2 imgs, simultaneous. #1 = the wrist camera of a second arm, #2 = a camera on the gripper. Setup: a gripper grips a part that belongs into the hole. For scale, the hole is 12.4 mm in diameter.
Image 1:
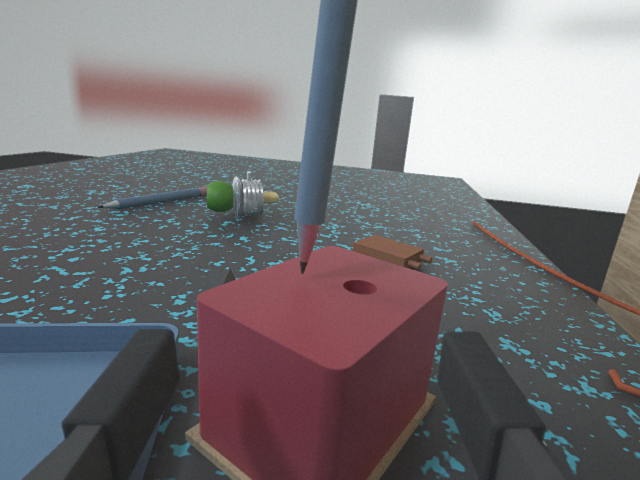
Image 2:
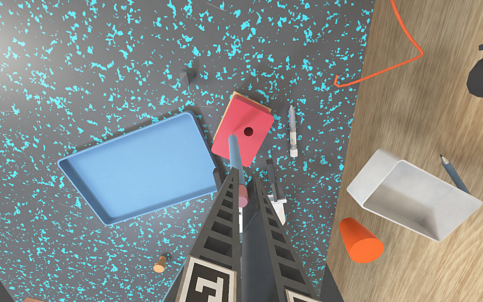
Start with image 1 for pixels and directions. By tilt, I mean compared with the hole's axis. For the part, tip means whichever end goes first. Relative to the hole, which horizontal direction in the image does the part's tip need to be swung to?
Right
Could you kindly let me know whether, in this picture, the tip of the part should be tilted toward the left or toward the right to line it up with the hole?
The tip should be tilted toward the right.
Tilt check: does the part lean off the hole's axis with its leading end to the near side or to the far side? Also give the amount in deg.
far side, 2.5 degrees
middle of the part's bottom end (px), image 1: (302, 273)
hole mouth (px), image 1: (360, 286)
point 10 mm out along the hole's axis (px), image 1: (363, 261)
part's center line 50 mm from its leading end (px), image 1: (321, 132)
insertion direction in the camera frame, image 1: [-0.08, 0.95, 0.31]
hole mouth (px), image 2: (248, 131)
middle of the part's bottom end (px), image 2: (232, 133)
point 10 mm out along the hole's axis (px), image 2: (249, 133)
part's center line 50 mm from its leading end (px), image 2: (234, 148)
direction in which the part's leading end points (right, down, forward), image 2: [-0.08, -0.42, 0.91]
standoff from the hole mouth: 2.6 mm
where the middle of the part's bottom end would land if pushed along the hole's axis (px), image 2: (232, 133)
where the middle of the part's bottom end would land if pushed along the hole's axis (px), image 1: (301, 279)
